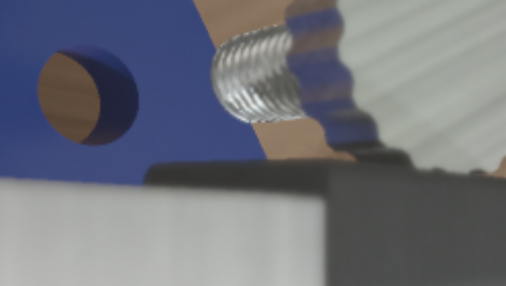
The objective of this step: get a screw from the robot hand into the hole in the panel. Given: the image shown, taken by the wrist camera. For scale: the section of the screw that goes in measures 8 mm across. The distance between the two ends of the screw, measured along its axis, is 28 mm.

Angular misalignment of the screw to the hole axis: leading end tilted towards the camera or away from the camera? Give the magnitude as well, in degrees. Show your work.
If it were straight, the screw would be seen about 37° from end-on
It's seen about 30° from end-on
Its tail end leans 37 - 30 = 7° towards the camera, so its leading end points away from the camera
So: away, 7°
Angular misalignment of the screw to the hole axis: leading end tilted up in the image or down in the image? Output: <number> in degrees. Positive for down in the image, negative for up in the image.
1
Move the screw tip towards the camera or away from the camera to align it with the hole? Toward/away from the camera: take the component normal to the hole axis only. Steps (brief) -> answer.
Leading end at [251, 79], hole at [90, 95]
Gap along the axis ≈ 17.1 mm
Pushed straight in, it lands at [138, 93]
Its miss has a component of 47.2 px away from the camera
Scale that way ≈ 10.26 px/mm
Offset = 47.2 / 10.26 = 4.6 mm
So: towards
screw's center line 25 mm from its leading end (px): [431, 47]
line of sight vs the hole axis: 30°
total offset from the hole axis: 4.6 mm
